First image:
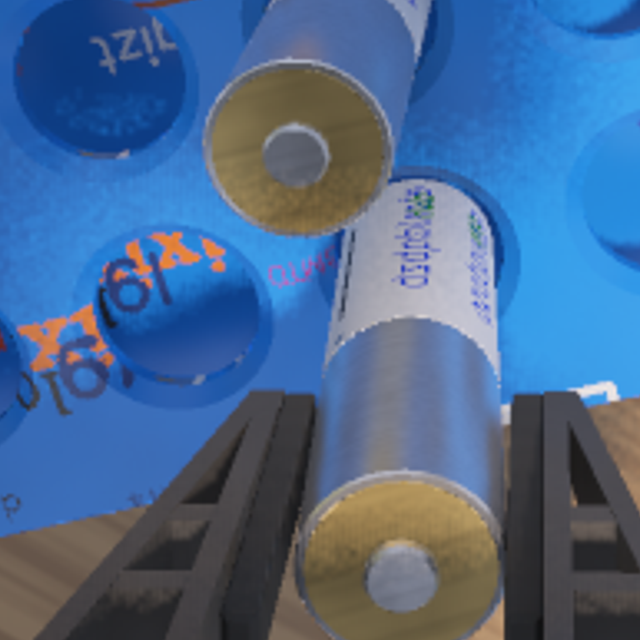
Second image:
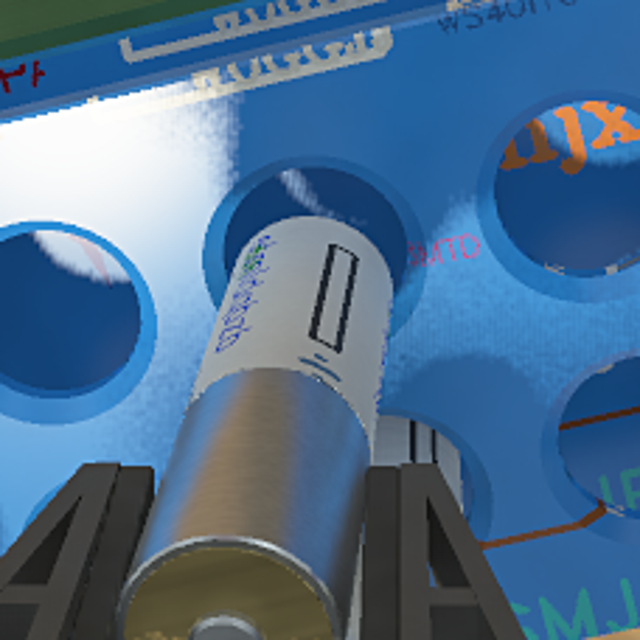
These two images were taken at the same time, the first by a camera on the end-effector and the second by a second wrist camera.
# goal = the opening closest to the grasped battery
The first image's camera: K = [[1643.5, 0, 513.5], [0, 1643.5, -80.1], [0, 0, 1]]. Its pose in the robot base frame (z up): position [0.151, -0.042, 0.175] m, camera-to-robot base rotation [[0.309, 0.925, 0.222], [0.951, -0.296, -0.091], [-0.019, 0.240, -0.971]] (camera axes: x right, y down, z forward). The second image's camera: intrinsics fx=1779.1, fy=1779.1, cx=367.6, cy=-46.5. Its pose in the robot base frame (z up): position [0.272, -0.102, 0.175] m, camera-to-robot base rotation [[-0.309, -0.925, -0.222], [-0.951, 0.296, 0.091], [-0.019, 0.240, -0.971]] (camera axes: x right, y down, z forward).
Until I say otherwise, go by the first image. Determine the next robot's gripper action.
Swing the grasped battery's back end 2.9° left, pivoting on its tip. Move the grasped battery 2 mm away from the camera. Then slide it straight in.
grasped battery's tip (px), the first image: (418, 247)
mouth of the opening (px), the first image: (417, 261)
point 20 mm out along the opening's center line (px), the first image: (400, 365)
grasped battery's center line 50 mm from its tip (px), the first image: (401, 570)
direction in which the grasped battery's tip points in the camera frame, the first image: [-0.03, -0.23, 0.97]
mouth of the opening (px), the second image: (314, 261)
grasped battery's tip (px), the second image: (312, 290)
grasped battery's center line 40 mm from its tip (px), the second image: (250, 549)
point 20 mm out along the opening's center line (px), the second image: (302, 366)
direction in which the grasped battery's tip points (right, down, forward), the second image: [0.07, -0.25, 0.97]
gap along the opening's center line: 1 mm
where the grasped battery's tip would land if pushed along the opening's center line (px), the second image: (313, 283)
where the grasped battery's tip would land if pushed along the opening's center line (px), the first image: (419, 241)
